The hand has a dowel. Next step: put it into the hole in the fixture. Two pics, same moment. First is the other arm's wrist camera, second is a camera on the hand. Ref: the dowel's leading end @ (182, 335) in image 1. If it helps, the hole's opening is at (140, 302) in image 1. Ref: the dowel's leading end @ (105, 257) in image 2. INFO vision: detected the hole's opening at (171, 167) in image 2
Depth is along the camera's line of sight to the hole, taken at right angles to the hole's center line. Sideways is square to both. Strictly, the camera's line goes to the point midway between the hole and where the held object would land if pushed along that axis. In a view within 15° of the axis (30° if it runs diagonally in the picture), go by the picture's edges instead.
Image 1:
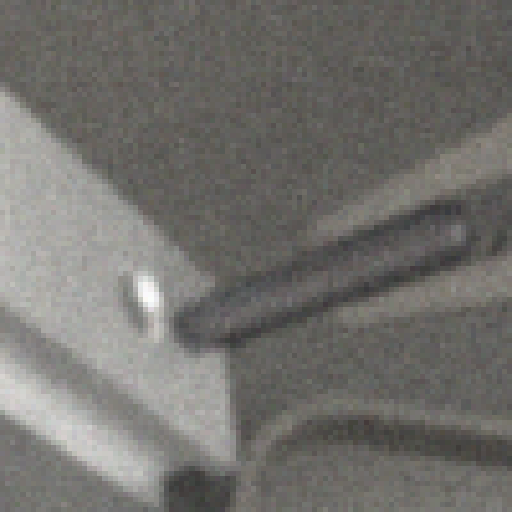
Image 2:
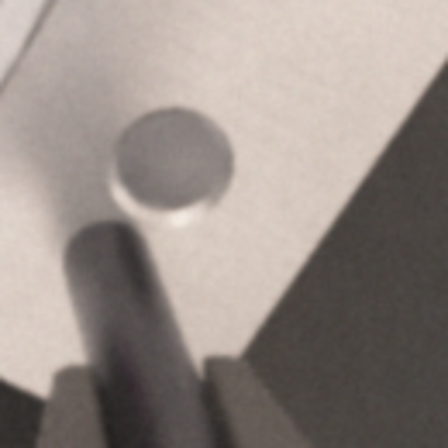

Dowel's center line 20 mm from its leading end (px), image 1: (303, 288)
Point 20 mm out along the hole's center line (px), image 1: (263, 254)
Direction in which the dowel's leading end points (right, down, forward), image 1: [-0.85, 0.27, 0.46]
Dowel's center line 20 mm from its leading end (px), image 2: (136, 357)
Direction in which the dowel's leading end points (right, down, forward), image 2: [-0.07, -0.41, 0.91]
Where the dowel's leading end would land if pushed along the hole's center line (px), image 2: (104, 252)
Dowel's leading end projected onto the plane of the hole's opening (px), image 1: (175, 337)
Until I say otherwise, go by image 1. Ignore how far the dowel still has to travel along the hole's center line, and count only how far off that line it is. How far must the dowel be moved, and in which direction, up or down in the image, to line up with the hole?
7 mm up
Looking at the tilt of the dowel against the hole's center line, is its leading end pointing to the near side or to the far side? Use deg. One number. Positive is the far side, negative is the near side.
0
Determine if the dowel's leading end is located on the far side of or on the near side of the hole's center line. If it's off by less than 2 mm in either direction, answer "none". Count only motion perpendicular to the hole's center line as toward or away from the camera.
Far side
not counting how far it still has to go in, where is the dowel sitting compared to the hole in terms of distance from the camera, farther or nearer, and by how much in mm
farther, 8 mm
